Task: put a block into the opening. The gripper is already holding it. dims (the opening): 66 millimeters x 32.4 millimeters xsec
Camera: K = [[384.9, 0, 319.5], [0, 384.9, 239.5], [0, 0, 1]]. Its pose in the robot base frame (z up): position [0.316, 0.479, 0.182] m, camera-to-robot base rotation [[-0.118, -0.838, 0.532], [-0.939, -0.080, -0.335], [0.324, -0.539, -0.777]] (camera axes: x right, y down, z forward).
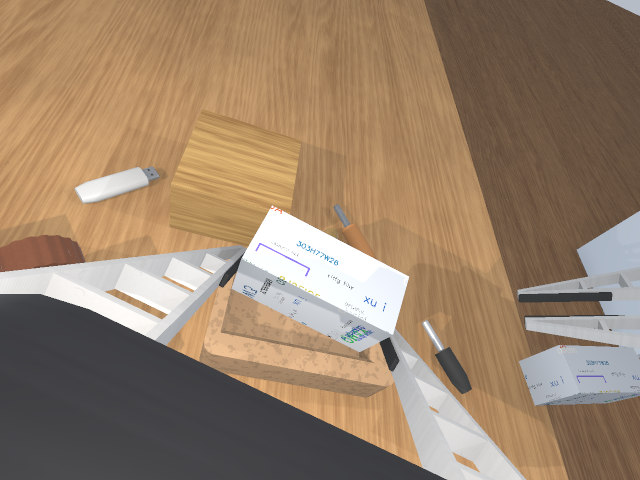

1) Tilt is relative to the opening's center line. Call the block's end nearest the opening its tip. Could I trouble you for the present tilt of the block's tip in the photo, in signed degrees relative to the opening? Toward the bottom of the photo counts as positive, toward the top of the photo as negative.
-7°
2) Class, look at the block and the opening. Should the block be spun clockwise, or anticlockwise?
anticlockwise
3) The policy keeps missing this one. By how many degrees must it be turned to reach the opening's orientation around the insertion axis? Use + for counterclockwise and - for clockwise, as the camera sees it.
15°
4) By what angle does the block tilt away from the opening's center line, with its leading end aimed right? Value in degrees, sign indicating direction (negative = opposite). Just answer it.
1
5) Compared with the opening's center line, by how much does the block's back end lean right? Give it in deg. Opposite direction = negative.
-1
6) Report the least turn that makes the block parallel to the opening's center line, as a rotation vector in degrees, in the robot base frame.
[2, 6, 0]
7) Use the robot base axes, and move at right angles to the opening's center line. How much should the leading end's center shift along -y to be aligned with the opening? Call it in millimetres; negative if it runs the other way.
4
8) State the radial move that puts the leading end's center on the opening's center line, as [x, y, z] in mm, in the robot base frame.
[0.2, -4.1, 0.0]
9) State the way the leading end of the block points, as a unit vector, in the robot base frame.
[0.11, -0.03, -0.99]
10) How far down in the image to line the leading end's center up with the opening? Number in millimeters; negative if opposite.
-1
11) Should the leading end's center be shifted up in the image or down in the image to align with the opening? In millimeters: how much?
1 mm up
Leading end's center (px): [307, 295]
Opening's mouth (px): [305, 310]
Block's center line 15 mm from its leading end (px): [318, 282]
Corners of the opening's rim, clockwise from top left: [241, 263], [371, 294], [371, 358], [226, 328]
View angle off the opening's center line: 29°
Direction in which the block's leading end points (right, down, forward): [-0.30, 0.44, 0.84]
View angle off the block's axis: 25°
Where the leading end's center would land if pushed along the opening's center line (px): [297, 310]
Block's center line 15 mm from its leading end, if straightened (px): [319, 278]
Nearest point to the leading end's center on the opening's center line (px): [316, 295]
